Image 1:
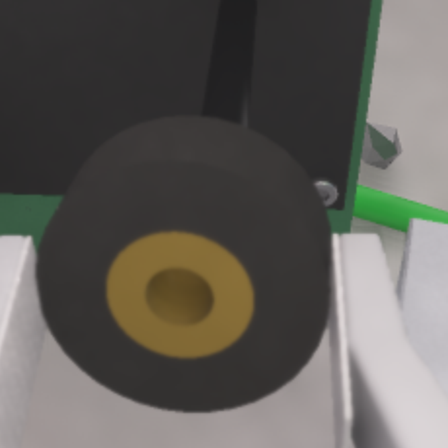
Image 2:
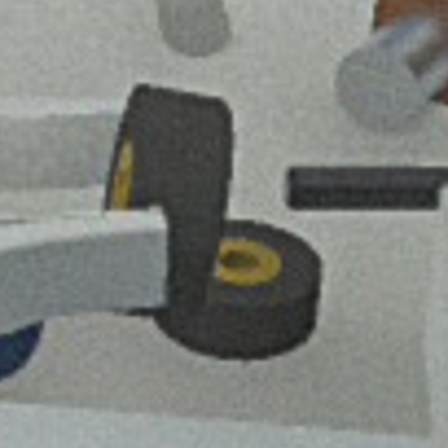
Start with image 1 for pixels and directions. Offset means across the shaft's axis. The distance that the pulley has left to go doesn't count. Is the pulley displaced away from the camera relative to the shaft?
Yes
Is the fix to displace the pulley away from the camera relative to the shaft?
No
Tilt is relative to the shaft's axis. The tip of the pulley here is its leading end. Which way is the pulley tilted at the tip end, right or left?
Right
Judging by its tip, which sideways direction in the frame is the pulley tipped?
Right
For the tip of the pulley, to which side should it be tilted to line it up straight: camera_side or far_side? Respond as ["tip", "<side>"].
["tip", "camera_side"]
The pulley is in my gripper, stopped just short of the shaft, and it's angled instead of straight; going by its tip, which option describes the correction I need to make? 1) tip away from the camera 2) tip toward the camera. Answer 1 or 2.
2
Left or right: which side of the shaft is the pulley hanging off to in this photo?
left
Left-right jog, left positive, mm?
-2.0 mm
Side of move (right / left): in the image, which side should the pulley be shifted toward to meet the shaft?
Right
